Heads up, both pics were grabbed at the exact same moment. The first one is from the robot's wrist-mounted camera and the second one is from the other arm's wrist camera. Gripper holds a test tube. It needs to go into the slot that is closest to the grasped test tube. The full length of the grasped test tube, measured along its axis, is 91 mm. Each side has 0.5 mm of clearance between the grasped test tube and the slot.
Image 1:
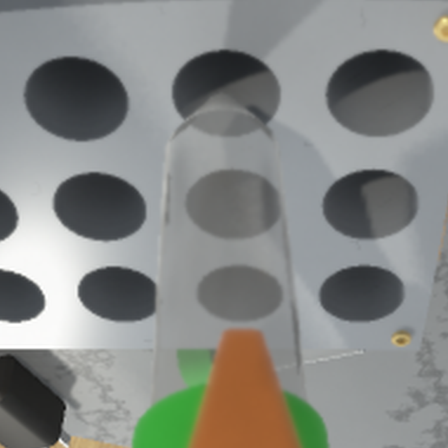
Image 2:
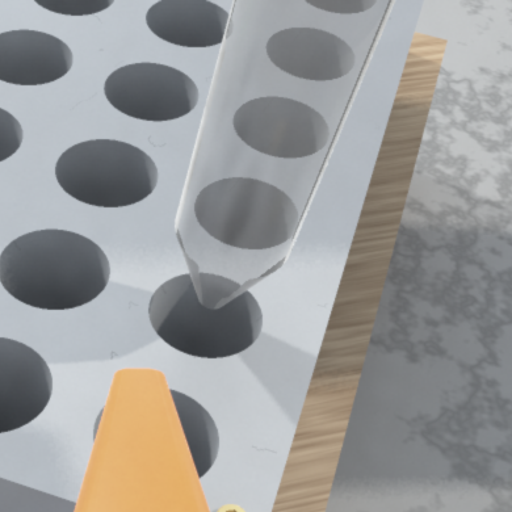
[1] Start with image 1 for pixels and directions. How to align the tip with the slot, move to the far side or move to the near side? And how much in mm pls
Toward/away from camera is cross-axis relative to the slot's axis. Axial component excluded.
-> 0 mm
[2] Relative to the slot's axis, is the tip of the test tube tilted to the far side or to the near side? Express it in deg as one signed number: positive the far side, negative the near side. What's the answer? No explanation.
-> 5.6
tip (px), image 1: [221, 104]
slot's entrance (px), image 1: [226, 95]
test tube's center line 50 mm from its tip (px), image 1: [226, 289]
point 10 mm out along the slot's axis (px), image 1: [223, 127]
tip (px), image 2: [211, 298]
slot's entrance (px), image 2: [205, 314]
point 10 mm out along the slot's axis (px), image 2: [213, 274]
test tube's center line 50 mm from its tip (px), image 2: [286, 76]
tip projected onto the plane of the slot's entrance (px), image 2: [208, 311]
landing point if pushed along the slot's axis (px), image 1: [222, 93]
